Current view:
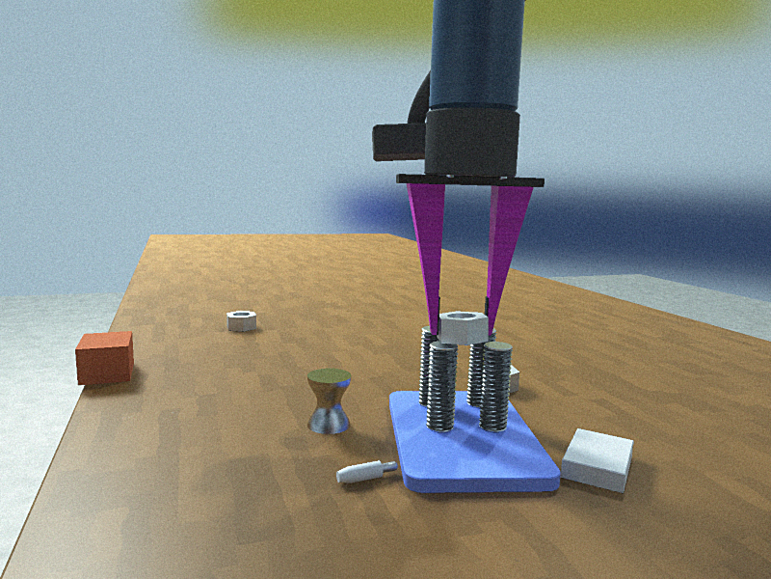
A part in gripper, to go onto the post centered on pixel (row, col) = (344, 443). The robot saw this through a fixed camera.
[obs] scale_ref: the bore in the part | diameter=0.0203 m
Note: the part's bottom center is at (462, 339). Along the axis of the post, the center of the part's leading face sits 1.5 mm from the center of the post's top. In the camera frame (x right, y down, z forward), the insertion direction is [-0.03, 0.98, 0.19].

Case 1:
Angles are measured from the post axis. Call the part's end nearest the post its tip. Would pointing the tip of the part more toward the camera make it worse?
Yes

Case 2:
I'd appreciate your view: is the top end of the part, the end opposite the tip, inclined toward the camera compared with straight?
No

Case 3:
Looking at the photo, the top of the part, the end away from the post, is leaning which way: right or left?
left

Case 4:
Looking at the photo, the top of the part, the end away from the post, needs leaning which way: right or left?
right

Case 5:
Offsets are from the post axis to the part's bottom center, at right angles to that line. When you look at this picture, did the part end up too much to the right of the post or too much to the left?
right

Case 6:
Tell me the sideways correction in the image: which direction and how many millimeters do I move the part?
Left, 12 mm

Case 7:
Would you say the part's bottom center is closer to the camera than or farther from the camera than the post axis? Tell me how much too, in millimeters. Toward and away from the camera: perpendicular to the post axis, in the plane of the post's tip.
Unclear from this view: probably between 3 mm farther and 13 mm farther. I'd look again from closer, or from another side.

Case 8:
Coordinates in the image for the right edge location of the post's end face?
(457, 345)

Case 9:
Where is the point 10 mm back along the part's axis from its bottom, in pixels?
(461, 325)

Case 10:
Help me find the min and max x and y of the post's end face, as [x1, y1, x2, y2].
[430, 341, 457, 348]

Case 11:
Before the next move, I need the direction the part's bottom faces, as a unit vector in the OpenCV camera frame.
[0.02, 0.99, 0.13]

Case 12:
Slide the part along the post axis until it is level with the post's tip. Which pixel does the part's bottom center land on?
(461, 341)

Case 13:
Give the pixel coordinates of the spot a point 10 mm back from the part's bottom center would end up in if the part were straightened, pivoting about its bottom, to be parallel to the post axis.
(462, 325)
